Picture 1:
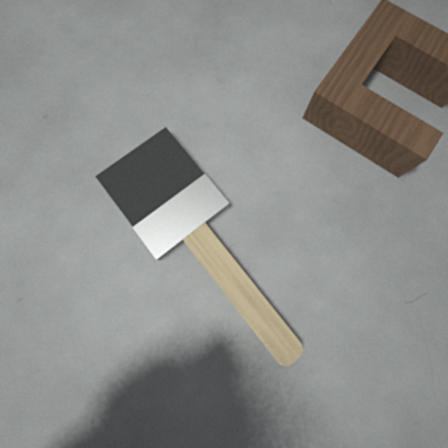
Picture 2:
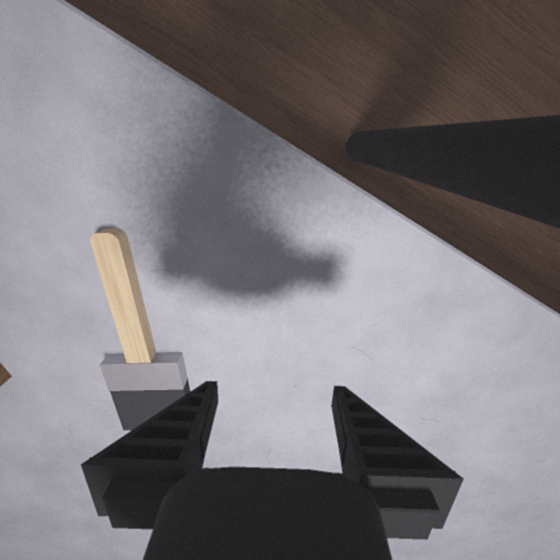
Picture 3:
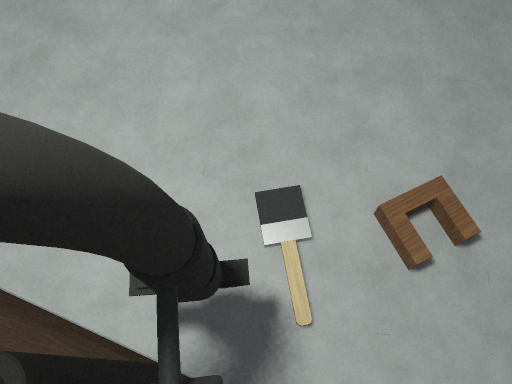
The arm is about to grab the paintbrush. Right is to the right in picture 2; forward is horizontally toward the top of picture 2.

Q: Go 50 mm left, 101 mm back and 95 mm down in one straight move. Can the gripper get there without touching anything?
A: No.
